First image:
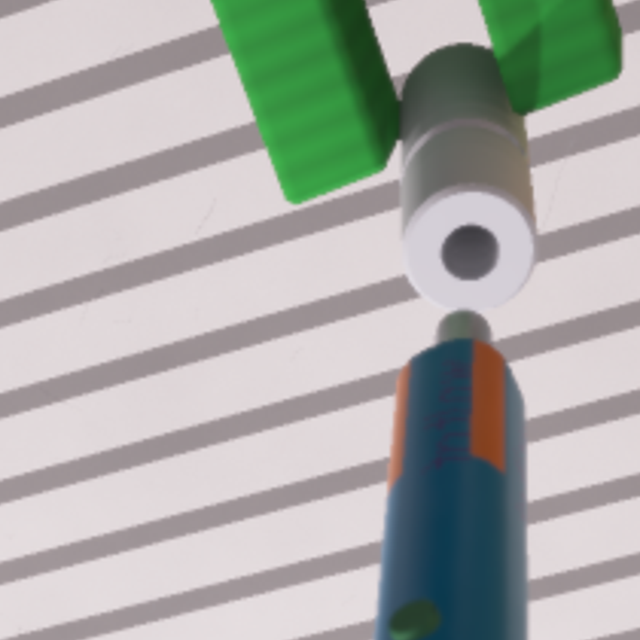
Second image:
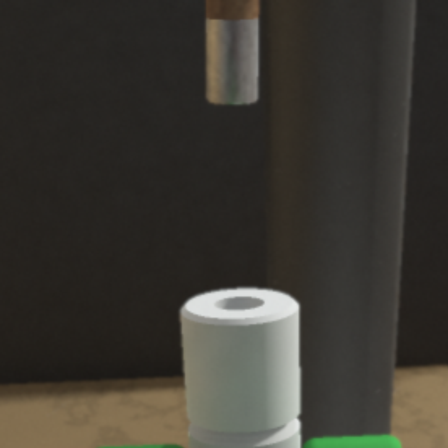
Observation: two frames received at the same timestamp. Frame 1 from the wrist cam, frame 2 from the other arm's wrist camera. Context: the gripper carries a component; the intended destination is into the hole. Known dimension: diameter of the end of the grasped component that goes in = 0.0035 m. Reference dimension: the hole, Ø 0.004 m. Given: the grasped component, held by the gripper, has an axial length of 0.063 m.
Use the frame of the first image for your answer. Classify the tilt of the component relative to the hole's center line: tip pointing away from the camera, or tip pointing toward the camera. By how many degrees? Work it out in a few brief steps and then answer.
If it were straight, the component would be seen about 29° from end-on
It's seen about 29° from end-on
Its tail end leans 29 - 29 = 0°
So: 0 degrees

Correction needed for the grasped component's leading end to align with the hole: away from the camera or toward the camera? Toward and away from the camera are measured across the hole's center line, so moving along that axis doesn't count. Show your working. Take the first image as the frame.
The first image: tip at (463, 334), hole at (470, 252)
The second image: tip at (232, 100), hole at (239, 303)
Let g be the gap along the axis, d the offset away from the first image's camera, and s the offset to the right in the first image
s ≈ -0.7 mm
In the first image it looks 4.7 mm out along the axis: 0.45 g + 0.89 d = 4.7
In the second image it looks 13.7 mm out along the axis: 0.97 g + 0.25 d + 0.07 s = 13.7
Solving: g = 14.7 mm, d = -2.2 mm
So: Away

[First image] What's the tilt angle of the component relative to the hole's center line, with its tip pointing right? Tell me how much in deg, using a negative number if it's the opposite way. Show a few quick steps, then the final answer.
Tip at (463, 334)
30 mm back along its center line: (452, 624)
If it were straight, that would be at (479, 627)
The difference has a component of 26.4 px left
At about 19.21 px/mm, that's 26.4 / 19.21 = 1.4 mm
Its tail end leans asin(1.4 / 30) = 3° that way, so its tip points right
So: 3
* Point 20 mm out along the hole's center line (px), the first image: (479, 411)
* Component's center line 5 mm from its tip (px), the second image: (232, 20)
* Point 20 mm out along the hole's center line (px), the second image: (228, 16)
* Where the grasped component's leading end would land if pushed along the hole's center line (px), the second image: (240, 311)
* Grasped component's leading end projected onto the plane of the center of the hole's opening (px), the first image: (457, 221)

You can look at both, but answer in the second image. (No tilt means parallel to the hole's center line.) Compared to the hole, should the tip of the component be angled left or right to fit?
Right.

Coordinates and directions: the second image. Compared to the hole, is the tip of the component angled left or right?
Left.
